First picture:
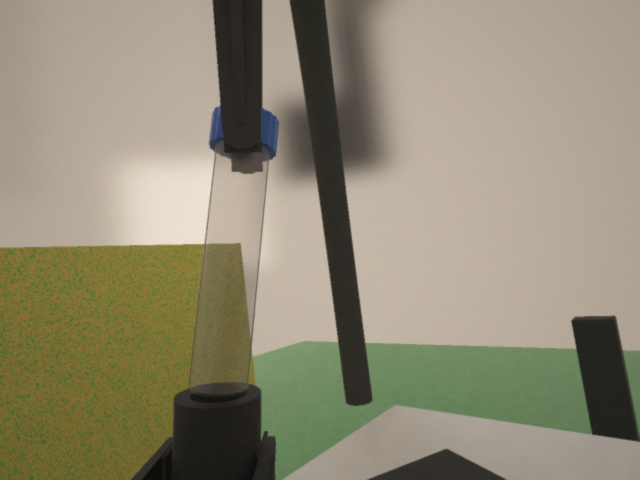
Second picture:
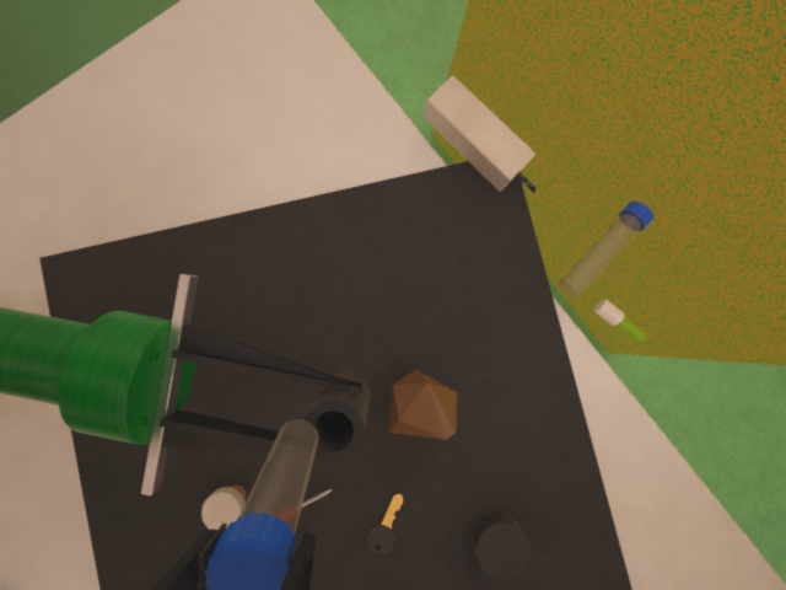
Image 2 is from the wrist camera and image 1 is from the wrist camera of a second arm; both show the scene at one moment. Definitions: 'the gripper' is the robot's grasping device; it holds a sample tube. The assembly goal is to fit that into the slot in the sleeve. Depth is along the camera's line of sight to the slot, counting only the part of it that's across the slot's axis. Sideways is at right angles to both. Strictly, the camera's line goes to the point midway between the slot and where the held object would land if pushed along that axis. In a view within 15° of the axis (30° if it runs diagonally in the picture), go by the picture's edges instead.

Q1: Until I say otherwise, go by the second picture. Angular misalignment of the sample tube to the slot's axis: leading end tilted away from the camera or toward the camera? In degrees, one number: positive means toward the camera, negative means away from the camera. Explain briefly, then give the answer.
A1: Leading end at (298, 437)
50 mm back along its center line: (278, 494)
If it were straight, that would be at (272, 483)
The difference has a component of 8.4 px away from the camera
At about 2.75 px/mm, that's 8.4 / 2.75 = 3.1 mm
Its tail end leans asin(3.1 / 50) = 4° that way, so its leading end points toward the camera
=> 4

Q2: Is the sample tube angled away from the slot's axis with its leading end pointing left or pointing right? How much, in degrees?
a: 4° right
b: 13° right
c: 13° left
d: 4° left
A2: d

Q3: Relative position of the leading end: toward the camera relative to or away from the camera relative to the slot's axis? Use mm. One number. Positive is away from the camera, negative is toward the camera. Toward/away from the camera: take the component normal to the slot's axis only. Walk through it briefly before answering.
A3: The second picture: leading end at (298, 437), slot at (333, 431)
The first picture: leading end at (218, 389), slot at (218, 393)
Let g be the gap along the axis, d the offset away from the second picture's camera, and s the offset to the right in the second picture
s ≈ -13.6 mm
In the second picture it looks 7.7 mm out along the axis: 0.32 g + 0.94 d + 0.09 s = 7.7
In the first picture it looks 1.3 mm out along the axis: 0.96 g - 0.14 d + 0.24 s = 1.3
Solving: g = 5.8 mm, d = 7.5 mm
=> 7.5

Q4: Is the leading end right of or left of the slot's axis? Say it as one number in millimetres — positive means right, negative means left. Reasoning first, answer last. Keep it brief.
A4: Leading end at (298, 437), slot at (333, 431)
Gap along the axis ≈ 5.8 mm
Pushed straight in, it lands at (300, 433)
Its miss has a component of 28.2 px left
Scale that way ≈ 2.08 px/mm
Offset = 28.2 / 2.08 = 13.6 mm
=> -13.6

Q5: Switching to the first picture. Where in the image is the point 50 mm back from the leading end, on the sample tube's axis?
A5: (234, 235)

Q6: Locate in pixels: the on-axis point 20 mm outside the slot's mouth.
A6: (219, 336)

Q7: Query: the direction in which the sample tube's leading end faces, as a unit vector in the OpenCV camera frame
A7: [-0.07, 0.99, -0.15]

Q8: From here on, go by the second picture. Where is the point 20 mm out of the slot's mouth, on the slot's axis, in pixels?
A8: (327, 445)

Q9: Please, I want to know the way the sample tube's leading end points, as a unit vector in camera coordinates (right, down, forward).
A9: [-0.05, -0.11, 0.99]

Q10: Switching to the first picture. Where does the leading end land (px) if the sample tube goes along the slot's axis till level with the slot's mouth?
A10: (217, 408)

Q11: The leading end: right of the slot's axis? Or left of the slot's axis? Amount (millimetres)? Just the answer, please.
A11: left, 0.3 mm
